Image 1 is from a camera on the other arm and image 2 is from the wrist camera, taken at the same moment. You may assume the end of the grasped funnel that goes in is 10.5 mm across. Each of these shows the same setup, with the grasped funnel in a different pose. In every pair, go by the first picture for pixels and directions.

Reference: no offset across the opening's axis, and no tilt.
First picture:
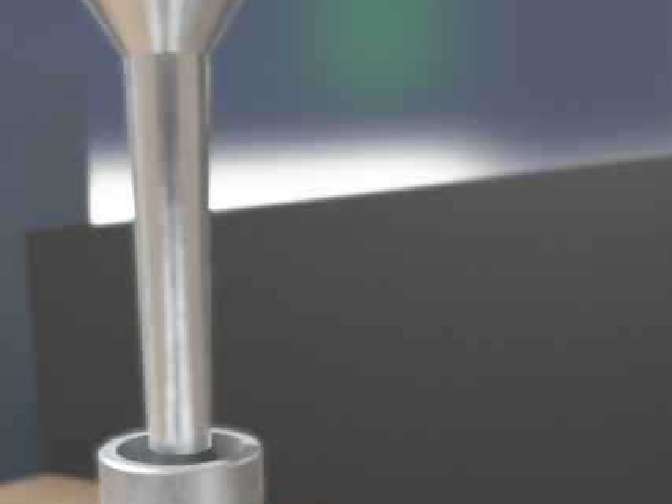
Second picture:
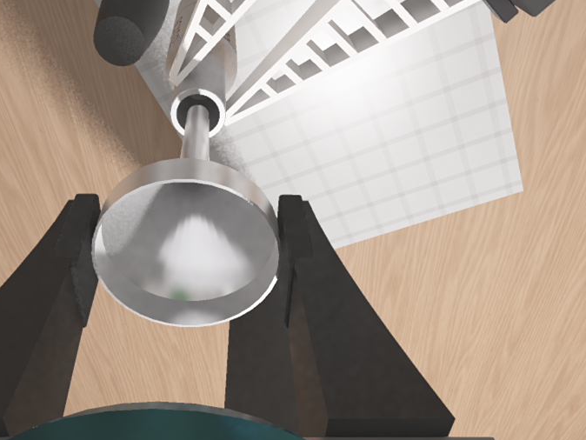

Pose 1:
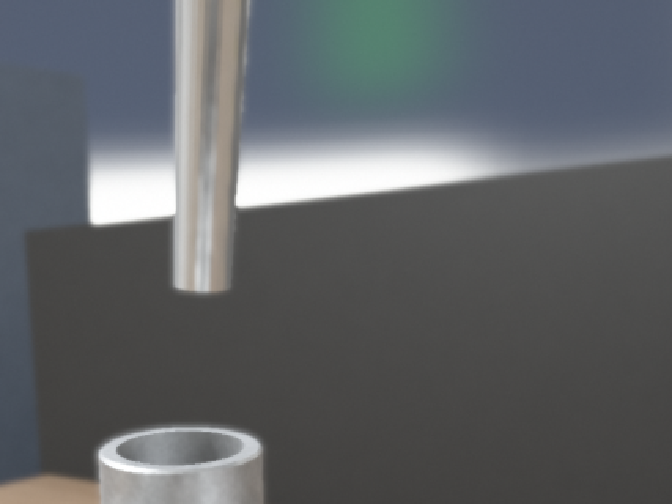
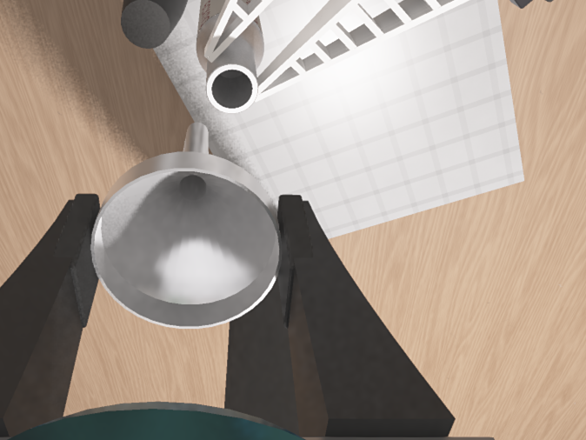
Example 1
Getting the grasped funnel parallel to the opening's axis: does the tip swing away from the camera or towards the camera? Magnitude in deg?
Towards, 5°
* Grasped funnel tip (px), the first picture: (202, 286)

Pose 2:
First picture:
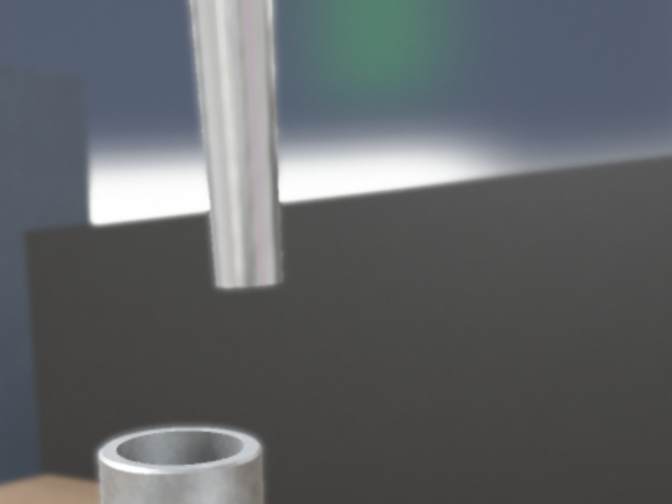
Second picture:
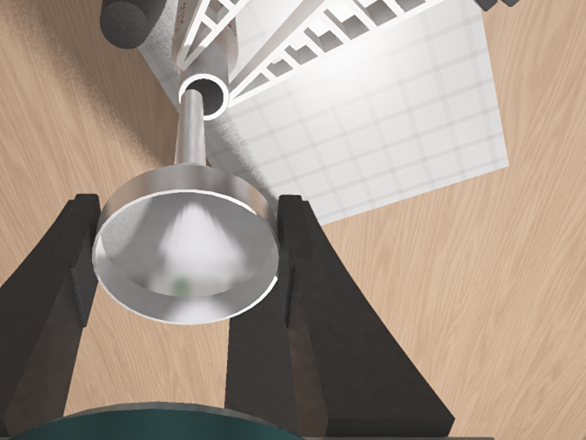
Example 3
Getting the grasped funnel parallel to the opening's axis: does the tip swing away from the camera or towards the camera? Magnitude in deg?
Away, 2°
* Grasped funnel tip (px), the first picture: (249, 284)

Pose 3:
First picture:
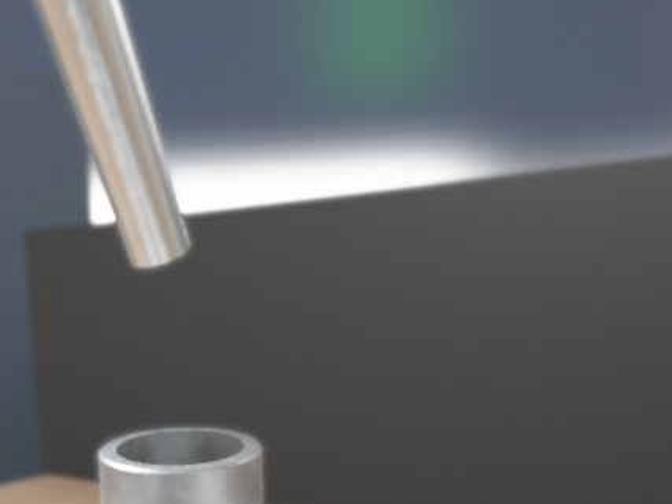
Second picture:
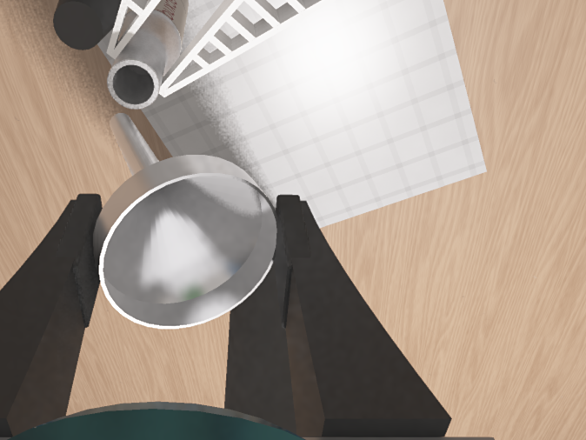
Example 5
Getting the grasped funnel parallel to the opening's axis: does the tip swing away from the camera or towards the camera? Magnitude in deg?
Towards, 14°
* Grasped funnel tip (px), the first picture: (161, 254)
